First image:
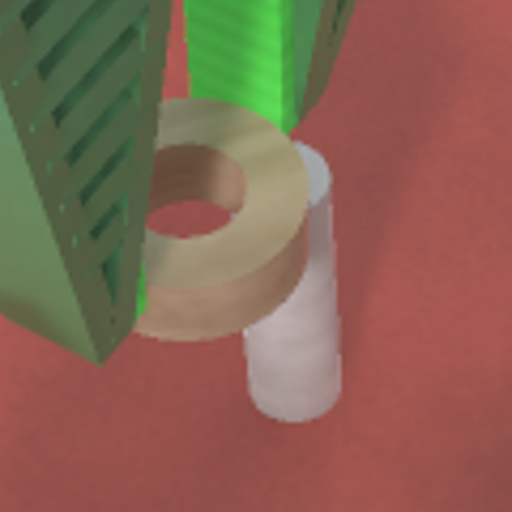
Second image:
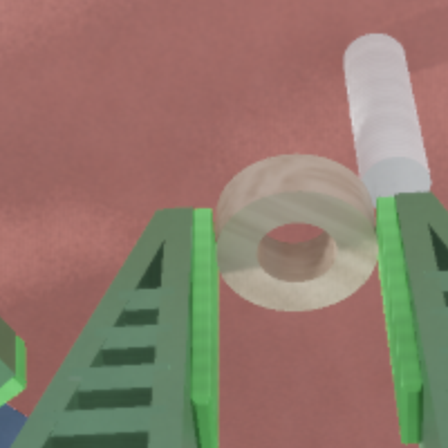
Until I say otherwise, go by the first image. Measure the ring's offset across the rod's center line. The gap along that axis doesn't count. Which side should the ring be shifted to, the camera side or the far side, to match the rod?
The far side, 7.8 mm.
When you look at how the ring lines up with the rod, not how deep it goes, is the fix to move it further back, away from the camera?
Yes
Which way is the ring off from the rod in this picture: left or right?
left
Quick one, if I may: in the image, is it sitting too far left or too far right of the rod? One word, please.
left
